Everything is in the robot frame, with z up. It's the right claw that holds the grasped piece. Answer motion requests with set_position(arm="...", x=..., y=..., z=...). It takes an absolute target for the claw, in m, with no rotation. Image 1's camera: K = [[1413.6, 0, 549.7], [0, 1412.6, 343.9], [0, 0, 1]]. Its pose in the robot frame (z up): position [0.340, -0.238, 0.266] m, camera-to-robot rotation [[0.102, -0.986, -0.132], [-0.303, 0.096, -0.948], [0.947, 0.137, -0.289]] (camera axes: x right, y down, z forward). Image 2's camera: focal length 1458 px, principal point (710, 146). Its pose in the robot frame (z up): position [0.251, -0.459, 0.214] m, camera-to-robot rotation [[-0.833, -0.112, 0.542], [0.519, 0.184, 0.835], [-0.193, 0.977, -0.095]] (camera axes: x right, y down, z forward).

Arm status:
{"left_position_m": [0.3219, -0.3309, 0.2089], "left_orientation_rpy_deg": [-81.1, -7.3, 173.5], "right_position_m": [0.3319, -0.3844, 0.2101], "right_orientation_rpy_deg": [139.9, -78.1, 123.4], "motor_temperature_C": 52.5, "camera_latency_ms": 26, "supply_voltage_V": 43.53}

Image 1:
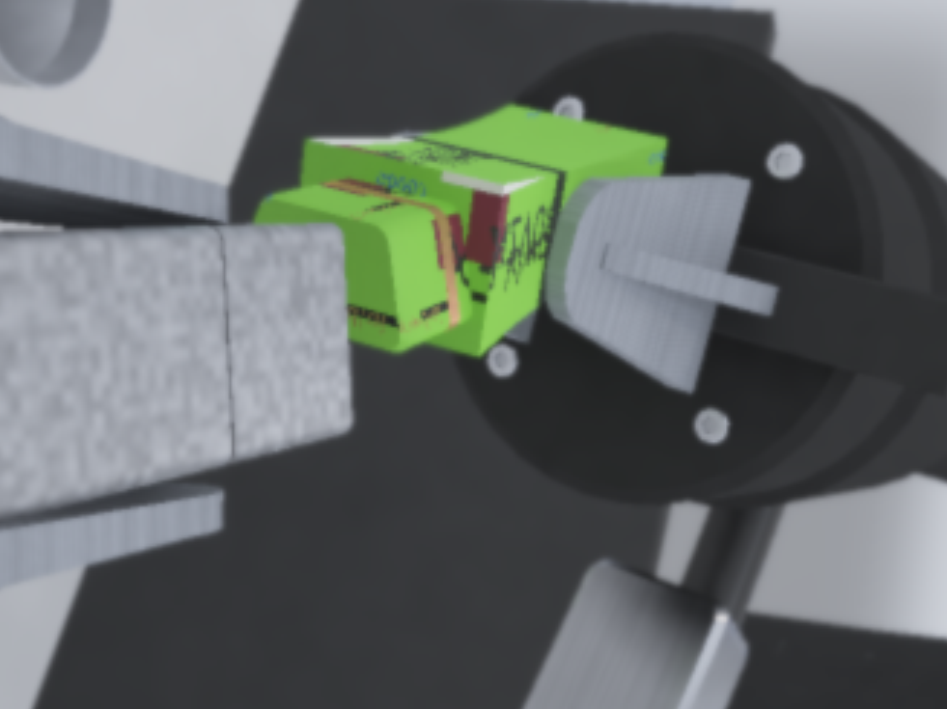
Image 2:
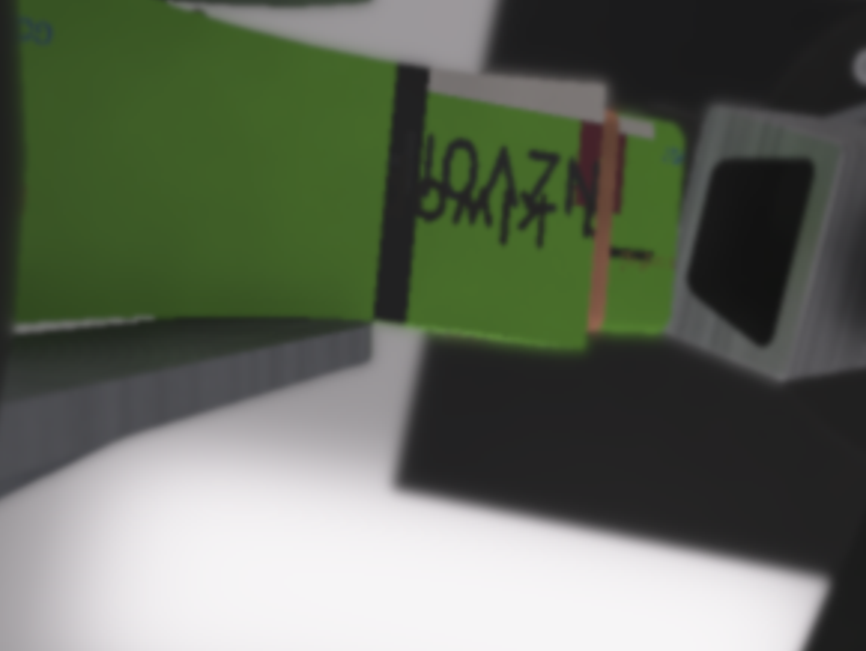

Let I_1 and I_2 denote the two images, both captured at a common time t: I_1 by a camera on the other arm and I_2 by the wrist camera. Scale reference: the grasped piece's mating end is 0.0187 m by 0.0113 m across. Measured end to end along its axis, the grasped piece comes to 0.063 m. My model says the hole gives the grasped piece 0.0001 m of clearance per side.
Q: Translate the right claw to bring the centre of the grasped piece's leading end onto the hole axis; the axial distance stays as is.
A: set_position(arm="right", x=0.3279, y=-0.3844, z=0.2107)

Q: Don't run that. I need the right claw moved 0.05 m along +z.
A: set_position(arm="right", x=0.3319, y=-0.3844, z=0.2601)

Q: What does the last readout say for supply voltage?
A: 43.53 V
